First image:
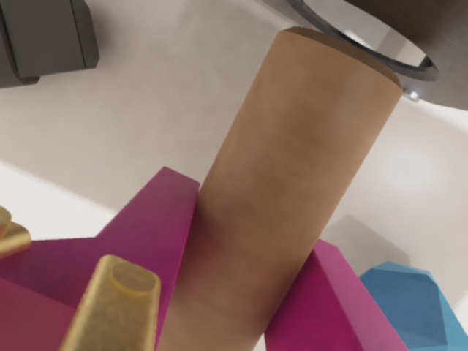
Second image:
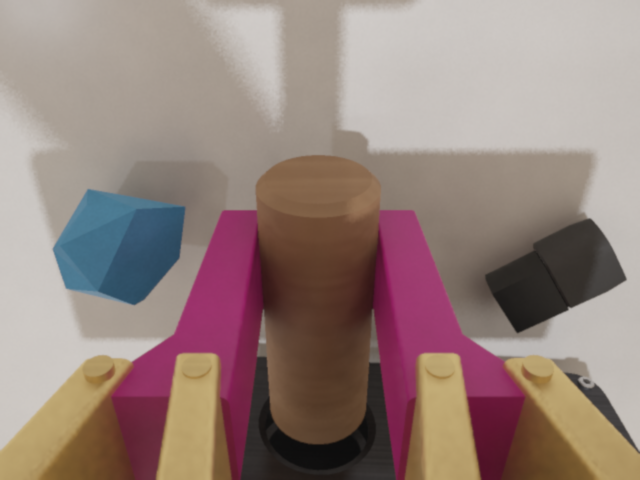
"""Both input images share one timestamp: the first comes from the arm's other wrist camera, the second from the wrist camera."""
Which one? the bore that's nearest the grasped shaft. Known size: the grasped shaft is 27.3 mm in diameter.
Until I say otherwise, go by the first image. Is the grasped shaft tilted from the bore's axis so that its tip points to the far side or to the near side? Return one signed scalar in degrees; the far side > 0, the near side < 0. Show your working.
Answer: Tip at [343, 54]
50 mm back along its center line: [231, 262]
If it were straight, that would be at [217, 252]
The difference has a component of 0.7 px to the near side
At about 1.84 px/mm, that's 0.7 / 1.84 = 0.4 mm
Its back end leans asin(0.4 / 50) = 0° that way
Answer: 0
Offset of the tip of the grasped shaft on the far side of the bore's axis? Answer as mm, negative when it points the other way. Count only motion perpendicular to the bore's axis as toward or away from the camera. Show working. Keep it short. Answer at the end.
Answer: The first image: tip at [343, 54], bore at [357, 35]
The second image: tip at [318, 407], bore at [317, 422]
Let g be the gap along the axis, d the offset away from the first image's camera, and s the offset to the right in the first image
s ≈ -0.3 mm
In the first image it looks 4.2 mm out along the axis: 0.98 g + 0.2 d = 4.2
In the second image it looks 3.9 mm out along the axis: 0.64 g + 0.73 d - 0.23 s = 3.9
Solving: g = 3.9 mm, d = 1.8 mm
Answer: 1.8
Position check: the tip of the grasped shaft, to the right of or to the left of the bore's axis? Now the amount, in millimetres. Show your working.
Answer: Tip at [343, 54], bore at [357, 35]
Gap along the axis ≈ 3.9 mm
Pushed straight in, it lands at [354, 36]
Its miss has a component of 1.6 px left
Scale that way ≈ 5.17 px/mm
Offset = 1.6 / 5.17 = 0.3 mm
Answer: left, 0.3 mm
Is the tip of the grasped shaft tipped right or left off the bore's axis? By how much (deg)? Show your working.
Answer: Tip at [343, 54]
50 mm back along its center line: [231, 262]
If it were straight, that would be at [217, 252]
The difference has a component of 16.8 px right
At about 4.46 px/mm, that's 16.8 / 4.46 = 3.8 mm
Its back end leans asin(3.8 / 50) = 4° that way, so its tip points left
Answer: left, 4°
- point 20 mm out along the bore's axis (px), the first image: [300, 125]
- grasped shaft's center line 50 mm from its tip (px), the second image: [318, 267]
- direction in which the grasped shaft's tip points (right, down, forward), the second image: [0.00, 0.85, 0.53]
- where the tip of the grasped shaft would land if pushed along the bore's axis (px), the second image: [317, 416]
